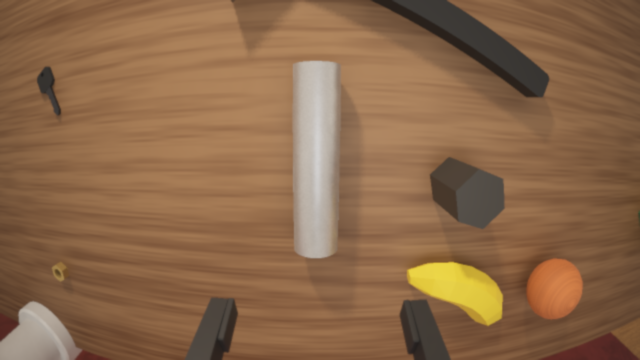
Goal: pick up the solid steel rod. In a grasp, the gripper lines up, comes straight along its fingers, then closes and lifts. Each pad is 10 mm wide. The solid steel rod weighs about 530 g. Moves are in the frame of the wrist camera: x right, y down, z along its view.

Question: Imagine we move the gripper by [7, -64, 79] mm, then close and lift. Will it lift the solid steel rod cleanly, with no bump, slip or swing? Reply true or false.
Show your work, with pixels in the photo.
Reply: Open fingertips: [278, 157] and [382, 158]
Their height above the table: 4 mm
Way in: clear.
The fingers overlap it by 25 mm from their tips.
Width at the pads: 27 mm
Once gripped, the pads press on it head-on.
Weight: about 530 g
Center of mass: [316, 160]
The pads can hold that.
Answer: true

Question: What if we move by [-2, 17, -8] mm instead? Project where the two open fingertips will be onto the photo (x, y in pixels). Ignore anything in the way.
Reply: [230, 351] and [398, 354]

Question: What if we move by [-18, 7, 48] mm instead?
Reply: [228, 282] and [346, 286]

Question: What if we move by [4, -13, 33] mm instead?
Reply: [260, 255] and [393, 256]

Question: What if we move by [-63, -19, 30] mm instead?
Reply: [139, 238] and [255, 246]

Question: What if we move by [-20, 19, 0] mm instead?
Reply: [196, 340] and [350, 349]

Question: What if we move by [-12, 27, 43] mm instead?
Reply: [239, 318] and [357, 321]
